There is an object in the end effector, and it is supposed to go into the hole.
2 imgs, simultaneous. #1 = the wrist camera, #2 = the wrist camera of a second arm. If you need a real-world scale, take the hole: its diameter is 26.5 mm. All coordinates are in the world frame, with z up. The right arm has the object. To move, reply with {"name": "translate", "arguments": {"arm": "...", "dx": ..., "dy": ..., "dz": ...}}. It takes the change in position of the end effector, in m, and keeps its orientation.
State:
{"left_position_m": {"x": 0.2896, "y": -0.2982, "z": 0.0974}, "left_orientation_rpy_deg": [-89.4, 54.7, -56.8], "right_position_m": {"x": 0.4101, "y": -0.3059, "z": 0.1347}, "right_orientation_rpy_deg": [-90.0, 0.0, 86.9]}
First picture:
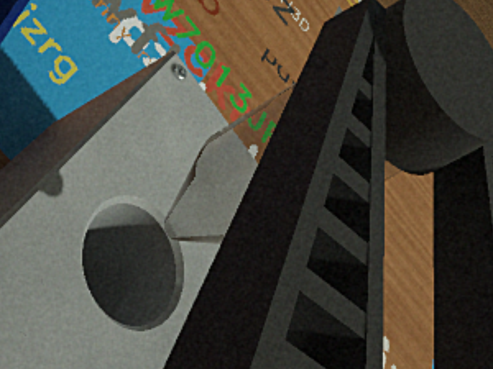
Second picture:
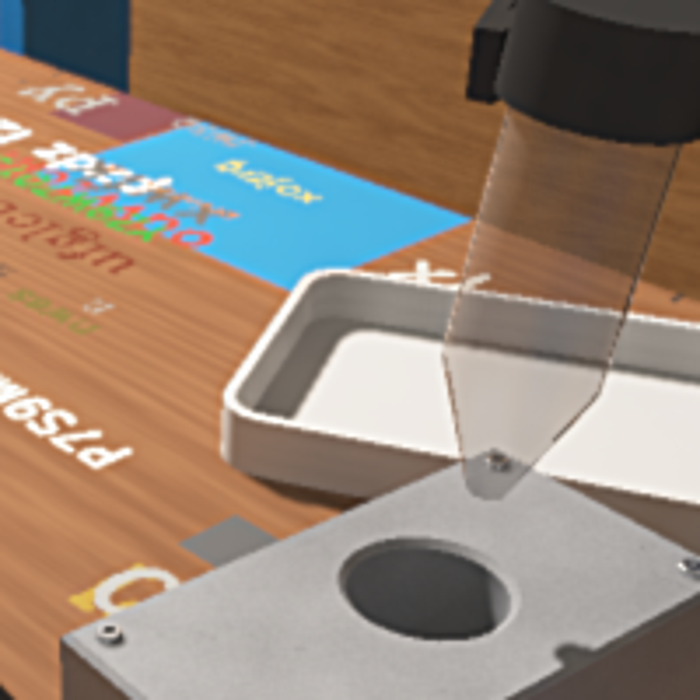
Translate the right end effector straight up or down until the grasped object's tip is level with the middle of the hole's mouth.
{"name": "translate", "arguments": {"arm": "right", "dx": 0.0000, "dy": 0.0000, "dz": -0.0190}}
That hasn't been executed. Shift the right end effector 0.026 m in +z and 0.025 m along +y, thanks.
{"name": "translate", "arguments": {"arm": "right", "dx": 0.0000, "dy": 0.0250, "dz": 0.0260}}
